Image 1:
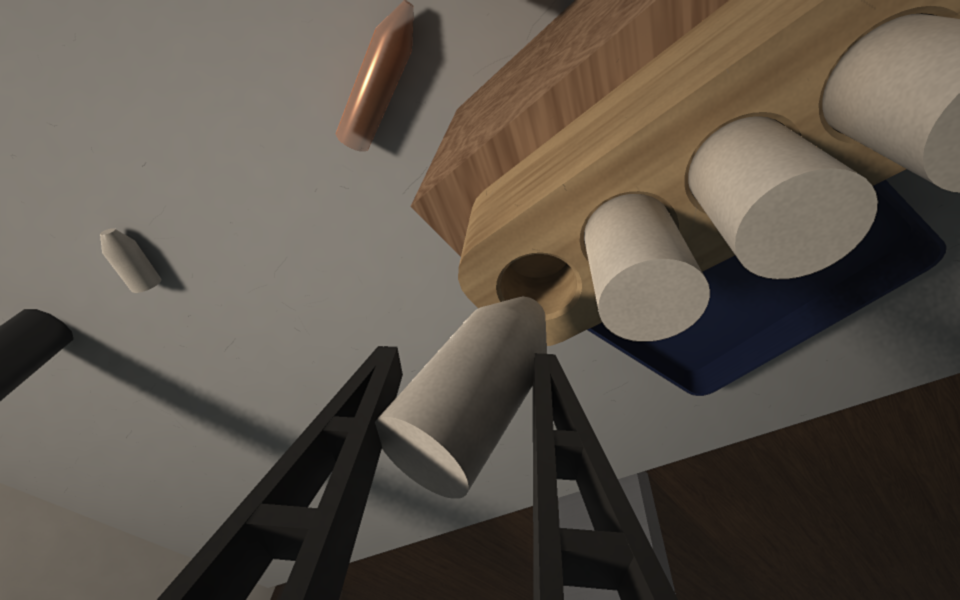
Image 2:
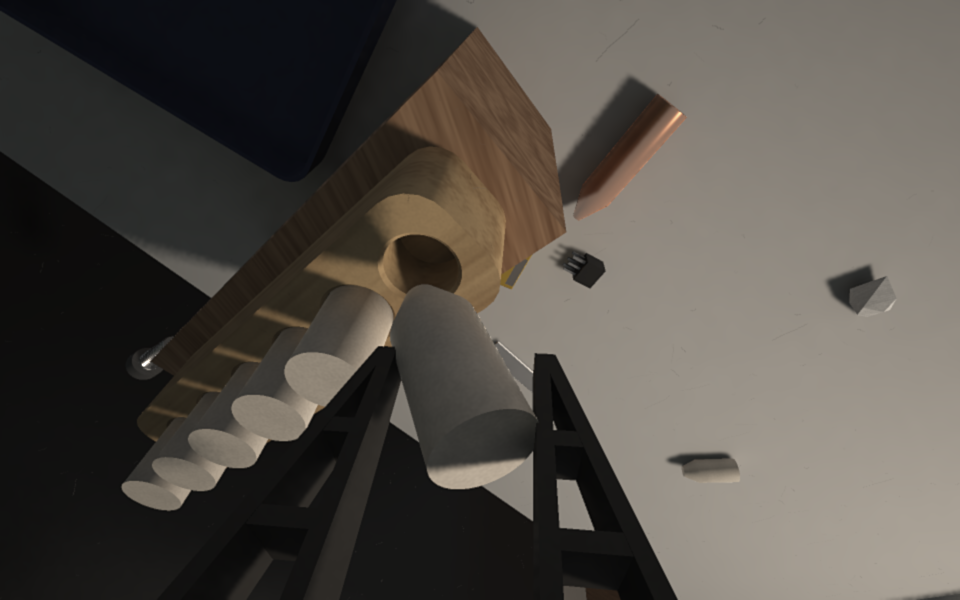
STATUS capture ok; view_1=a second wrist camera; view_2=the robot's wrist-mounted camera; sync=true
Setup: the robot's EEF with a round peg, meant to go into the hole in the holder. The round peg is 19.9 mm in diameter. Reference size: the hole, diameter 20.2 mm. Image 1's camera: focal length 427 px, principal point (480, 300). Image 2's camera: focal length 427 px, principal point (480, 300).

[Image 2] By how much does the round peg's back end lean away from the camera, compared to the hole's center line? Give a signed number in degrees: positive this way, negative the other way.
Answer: -10
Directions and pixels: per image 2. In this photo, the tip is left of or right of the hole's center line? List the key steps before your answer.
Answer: Tip at (422, 299), hole at (419, 270)
Gap along the axis ≈ 11.1 mm
Pushed straight in, it lands at (430, 274)
Its miss has a component of 11.2 px right
Scale that way ≈ 3.83 px/mm
Offset = 11.2 / 3.83 = 2.9 mm
So: Right
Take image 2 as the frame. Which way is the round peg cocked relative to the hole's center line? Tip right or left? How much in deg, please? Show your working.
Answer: Tip at (422, 299)
30 mm back along its center line: (459, 388)
If it were straight, that would be at (390, 396)
The difference has a component of 61.8 px right
At about 5.27 px/mm, that's 61.8 / 5.27 = 11.7 mm
Its back end leans asin(11.7 / 30) = 23° that way, so its tip points left
So: 23° left
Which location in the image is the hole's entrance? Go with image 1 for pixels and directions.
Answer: (538, 288)
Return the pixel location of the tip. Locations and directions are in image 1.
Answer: (528, 312)
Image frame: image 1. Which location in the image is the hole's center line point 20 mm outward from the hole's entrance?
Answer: (540, 341)
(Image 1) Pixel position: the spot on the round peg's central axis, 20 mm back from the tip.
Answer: (488, 366)
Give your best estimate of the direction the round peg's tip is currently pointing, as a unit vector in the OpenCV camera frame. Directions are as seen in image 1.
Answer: [0.50, -0.55, 0.67]
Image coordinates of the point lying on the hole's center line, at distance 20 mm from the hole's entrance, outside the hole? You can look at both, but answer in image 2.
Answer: (402, 319)
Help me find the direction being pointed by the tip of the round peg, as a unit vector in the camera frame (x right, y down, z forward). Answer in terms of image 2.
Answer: [-0.34, -0.56, 0.75]
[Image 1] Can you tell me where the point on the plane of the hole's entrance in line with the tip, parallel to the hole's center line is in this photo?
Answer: (528, 284)
